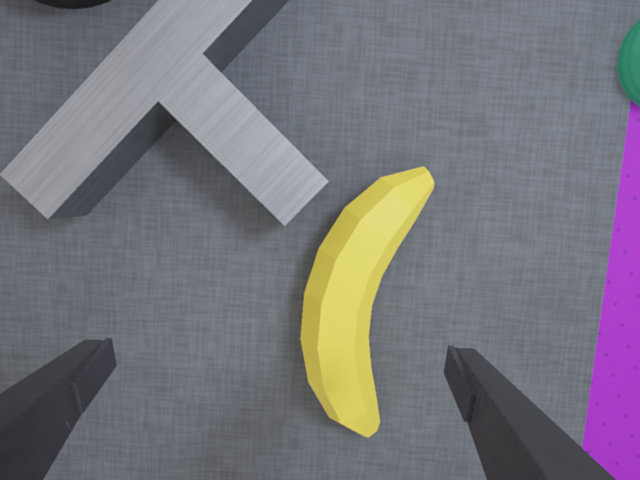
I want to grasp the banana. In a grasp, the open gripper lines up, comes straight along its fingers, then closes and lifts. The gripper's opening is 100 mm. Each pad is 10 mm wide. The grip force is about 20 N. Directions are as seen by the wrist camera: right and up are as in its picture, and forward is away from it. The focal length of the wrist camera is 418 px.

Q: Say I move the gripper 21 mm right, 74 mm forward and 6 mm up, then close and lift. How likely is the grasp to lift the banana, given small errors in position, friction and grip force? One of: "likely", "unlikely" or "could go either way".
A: could go either way

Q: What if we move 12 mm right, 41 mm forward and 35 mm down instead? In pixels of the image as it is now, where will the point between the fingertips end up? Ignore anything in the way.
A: (319, 415)

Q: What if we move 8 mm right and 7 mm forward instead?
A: (307, 349)
